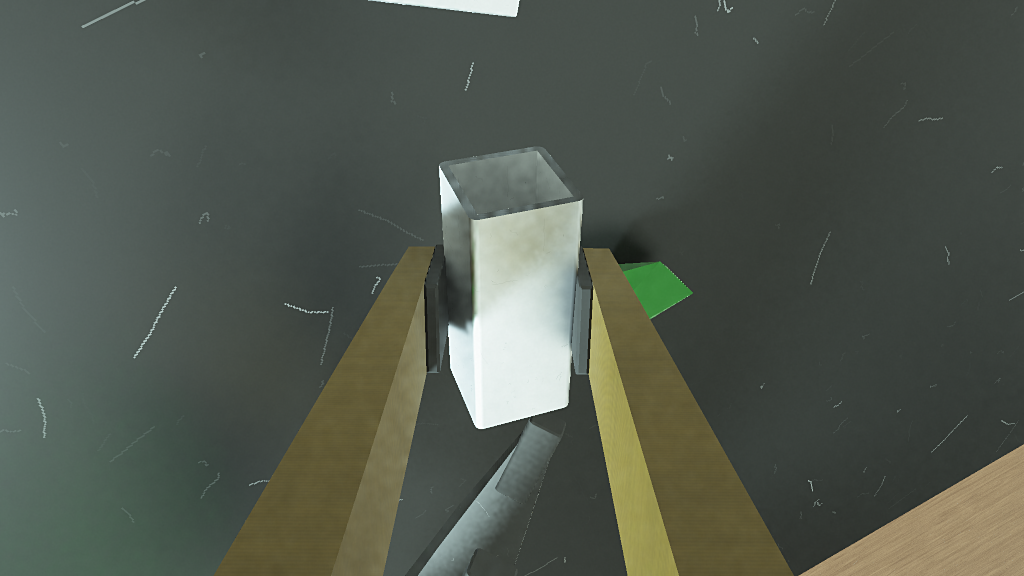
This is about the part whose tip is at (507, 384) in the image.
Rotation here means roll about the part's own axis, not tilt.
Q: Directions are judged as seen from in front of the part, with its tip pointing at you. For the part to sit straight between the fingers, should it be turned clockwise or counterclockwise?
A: counterclockwise
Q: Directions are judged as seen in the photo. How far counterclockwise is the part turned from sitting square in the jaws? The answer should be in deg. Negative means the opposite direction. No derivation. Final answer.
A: 19.9
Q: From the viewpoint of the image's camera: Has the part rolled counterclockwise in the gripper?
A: yes
